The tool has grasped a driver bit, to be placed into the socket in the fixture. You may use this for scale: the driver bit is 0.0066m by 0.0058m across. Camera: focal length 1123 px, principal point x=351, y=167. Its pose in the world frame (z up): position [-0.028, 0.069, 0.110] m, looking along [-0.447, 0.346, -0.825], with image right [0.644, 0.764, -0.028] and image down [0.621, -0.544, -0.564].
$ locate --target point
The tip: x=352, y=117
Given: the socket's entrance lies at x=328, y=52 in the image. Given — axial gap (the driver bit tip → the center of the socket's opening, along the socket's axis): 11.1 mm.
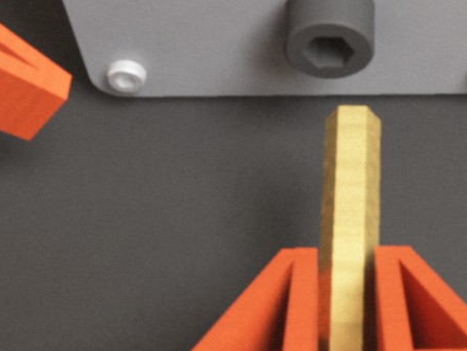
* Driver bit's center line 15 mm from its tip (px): x=349, y=224
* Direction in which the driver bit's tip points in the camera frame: [0.02, -0.84, 0.55]
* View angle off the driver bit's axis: 54°
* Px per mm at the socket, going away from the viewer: 5.1
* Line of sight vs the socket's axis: 50°
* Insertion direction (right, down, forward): [0.01, -0.83, 0.56]
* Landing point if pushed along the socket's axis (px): x=353, y=47
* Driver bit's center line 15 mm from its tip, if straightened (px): x=351, y=223
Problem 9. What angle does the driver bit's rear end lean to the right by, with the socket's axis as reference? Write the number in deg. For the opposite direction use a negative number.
-1
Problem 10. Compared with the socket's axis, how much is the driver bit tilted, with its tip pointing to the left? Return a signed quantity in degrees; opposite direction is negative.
-1
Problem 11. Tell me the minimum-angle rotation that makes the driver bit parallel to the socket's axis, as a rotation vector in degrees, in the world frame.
[-1, -1, 1]
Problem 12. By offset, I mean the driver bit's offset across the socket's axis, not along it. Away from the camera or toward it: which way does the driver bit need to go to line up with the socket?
away
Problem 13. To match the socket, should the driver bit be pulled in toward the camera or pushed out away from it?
Pushed out
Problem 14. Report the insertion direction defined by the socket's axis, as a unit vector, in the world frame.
[-0.76, 0.65, 0.00]
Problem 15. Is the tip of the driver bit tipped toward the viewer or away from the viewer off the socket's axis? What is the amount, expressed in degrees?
1° toward
